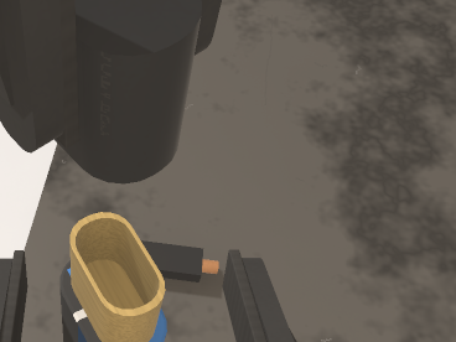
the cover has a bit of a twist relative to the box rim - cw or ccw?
ccw
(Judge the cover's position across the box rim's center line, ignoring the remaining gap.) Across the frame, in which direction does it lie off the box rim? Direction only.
left
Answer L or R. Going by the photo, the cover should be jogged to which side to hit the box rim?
R
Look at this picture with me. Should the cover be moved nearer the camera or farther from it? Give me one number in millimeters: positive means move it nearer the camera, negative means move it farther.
+8 mm
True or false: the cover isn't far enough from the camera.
False
